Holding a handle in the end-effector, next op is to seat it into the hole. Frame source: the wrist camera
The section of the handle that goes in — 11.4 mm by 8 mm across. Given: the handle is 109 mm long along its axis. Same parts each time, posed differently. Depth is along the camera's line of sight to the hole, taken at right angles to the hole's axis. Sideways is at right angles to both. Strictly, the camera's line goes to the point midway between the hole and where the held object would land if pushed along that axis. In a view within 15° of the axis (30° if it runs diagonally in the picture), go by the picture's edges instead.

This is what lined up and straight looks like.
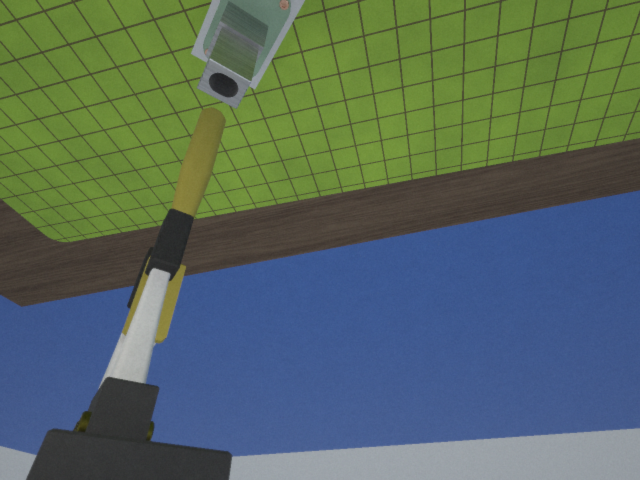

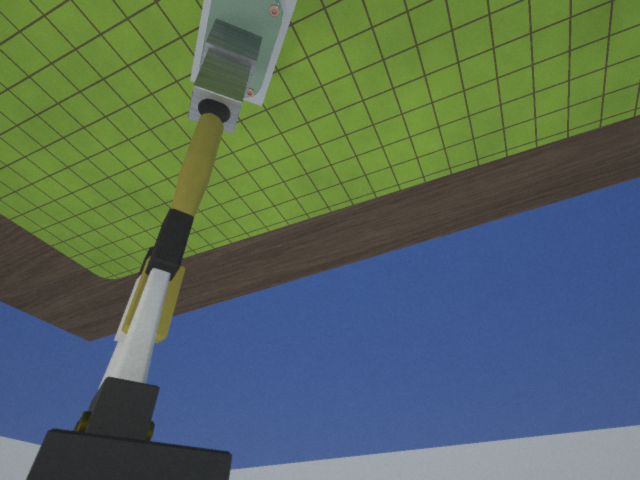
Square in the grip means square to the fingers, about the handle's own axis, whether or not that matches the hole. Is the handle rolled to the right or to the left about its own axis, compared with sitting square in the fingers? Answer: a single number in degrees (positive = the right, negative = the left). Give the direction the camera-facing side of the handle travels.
8
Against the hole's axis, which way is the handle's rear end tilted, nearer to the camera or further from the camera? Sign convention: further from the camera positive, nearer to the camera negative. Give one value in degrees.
-2
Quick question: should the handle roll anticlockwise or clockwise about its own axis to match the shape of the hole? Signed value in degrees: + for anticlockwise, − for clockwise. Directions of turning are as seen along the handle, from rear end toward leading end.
18

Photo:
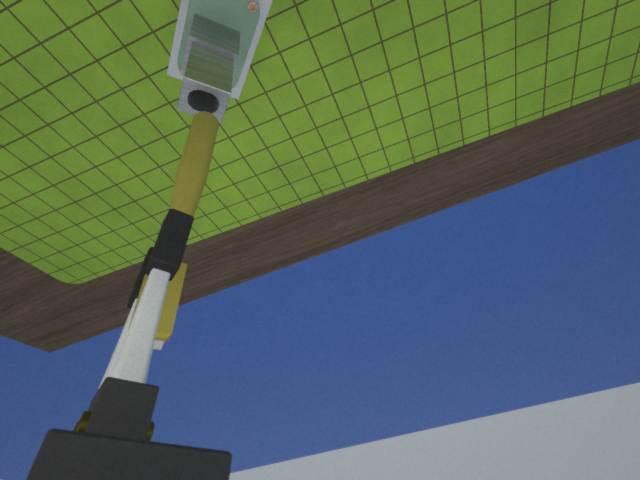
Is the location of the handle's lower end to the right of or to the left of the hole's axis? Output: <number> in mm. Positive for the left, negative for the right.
-2.8
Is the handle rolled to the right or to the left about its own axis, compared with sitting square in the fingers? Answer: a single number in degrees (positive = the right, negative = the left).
-7
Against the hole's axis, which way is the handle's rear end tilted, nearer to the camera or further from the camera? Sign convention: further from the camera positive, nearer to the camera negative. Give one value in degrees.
0
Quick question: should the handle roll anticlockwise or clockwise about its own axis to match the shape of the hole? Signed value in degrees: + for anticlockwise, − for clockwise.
0

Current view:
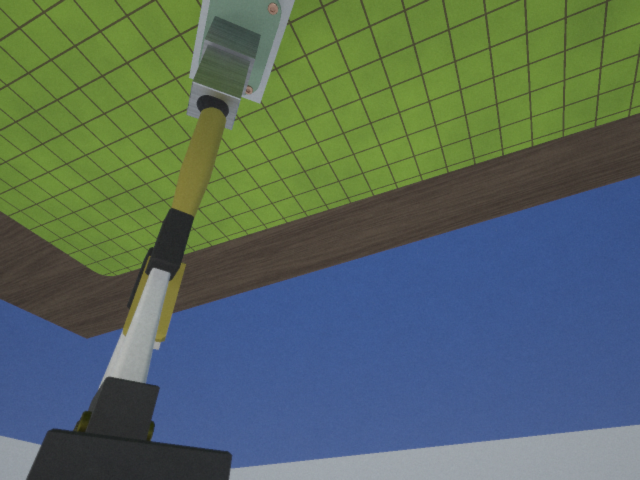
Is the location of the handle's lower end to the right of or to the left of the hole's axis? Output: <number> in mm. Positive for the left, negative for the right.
-1.5
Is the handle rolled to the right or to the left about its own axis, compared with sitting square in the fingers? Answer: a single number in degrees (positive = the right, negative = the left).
-10
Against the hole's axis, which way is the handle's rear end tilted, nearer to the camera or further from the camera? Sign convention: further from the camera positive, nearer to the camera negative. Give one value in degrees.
0
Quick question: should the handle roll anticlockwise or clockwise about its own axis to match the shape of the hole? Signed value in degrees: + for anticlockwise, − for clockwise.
0

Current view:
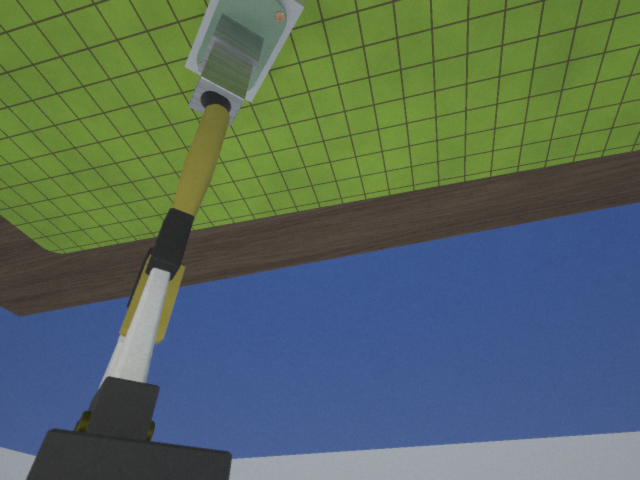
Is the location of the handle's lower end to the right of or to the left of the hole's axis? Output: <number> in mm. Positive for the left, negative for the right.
-2.3
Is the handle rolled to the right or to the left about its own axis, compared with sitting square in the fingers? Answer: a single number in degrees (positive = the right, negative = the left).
0
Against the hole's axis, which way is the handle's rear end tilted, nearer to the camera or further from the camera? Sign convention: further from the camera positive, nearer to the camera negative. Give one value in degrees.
2
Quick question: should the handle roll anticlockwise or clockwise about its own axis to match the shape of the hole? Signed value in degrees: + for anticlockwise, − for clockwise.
0

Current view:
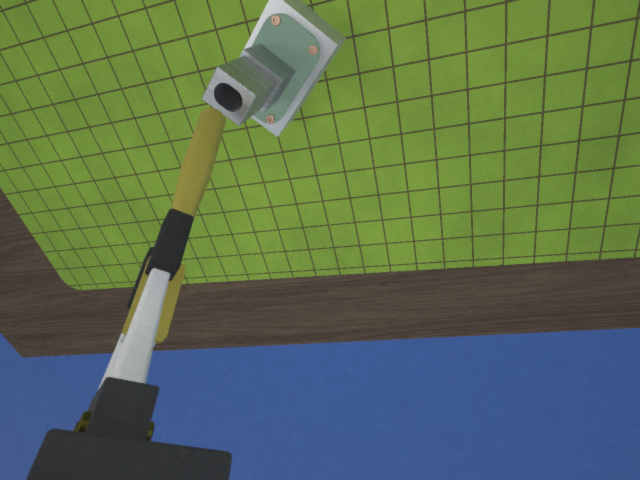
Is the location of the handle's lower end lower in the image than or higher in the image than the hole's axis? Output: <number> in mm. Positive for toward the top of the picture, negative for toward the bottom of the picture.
-2.7
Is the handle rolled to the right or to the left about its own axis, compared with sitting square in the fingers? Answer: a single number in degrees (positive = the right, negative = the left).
0
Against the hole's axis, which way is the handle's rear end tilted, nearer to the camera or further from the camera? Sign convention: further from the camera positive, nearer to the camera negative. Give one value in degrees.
0
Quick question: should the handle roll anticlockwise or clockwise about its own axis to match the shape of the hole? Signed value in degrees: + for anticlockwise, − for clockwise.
0

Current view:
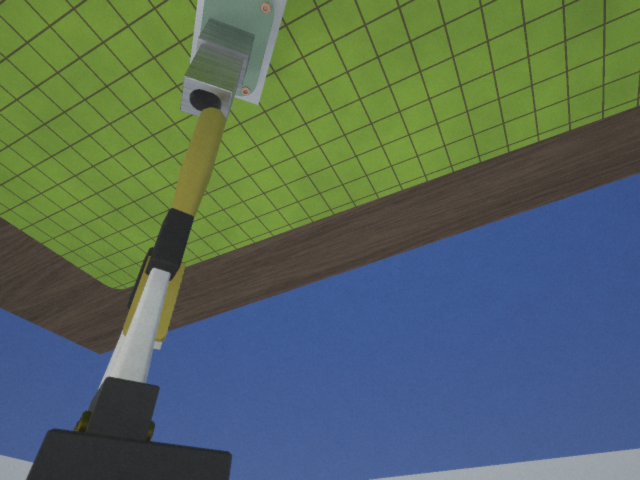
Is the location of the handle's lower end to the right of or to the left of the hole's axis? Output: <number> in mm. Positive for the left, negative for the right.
-5.5
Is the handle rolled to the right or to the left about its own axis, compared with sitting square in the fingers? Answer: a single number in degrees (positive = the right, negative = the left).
-12
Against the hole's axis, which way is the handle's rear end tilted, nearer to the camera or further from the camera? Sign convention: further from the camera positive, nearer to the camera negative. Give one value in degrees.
2
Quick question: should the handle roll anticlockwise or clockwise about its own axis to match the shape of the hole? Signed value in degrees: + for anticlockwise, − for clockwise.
1

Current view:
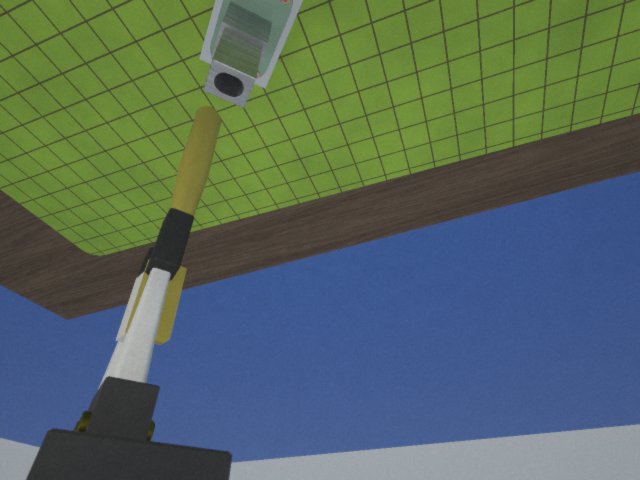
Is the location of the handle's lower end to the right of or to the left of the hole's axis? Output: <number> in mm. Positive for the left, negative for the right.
4.2
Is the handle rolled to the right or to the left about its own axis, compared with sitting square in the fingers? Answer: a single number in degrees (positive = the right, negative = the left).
12
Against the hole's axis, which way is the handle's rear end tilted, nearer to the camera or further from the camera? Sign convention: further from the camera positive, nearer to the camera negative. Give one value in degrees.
0
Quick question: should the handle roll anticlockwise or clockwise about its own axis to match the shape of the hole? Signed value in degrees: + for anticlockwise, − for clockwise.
18
